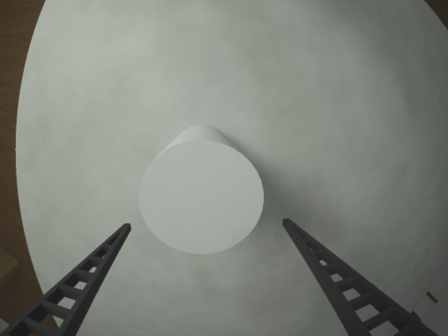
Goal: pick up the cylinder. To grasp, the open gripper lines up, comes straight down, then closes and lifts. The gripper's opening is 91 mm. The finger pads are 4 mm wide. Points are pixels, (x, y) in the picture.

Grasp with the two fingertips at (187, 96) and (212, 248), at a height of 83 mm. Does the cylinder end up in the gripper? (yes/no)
yes
